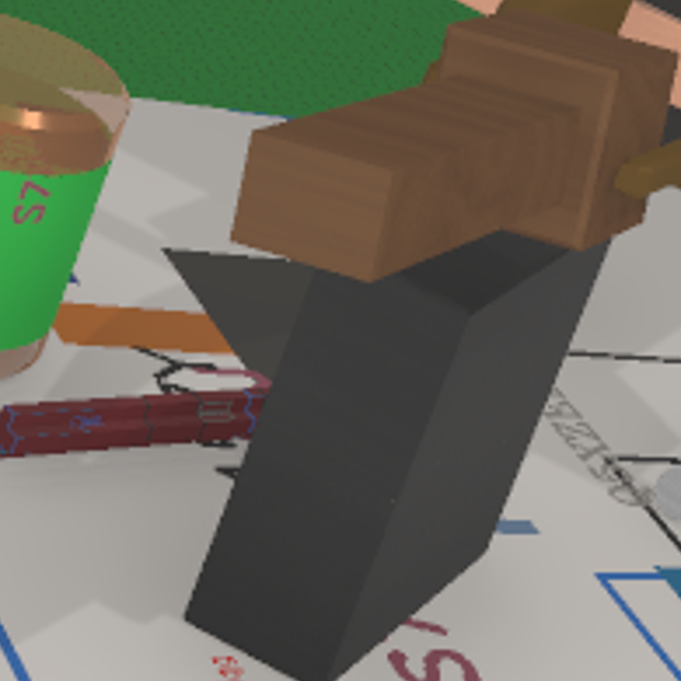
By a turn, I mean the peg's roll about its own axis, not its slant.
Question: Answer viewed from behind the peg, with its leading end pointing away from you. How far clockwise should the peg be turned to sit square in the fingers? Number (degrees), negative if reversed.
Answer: -11

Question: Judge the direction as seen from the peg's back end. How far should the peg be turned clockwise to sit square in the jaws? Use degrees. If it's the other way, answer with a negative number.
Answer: -11

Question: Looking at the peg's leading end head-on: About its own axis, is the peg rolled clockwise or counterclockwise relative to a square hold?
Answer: counterclockwise

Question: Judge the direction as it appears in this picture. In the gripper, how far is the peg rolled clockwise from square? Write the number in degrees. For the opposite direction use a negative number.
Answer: -11
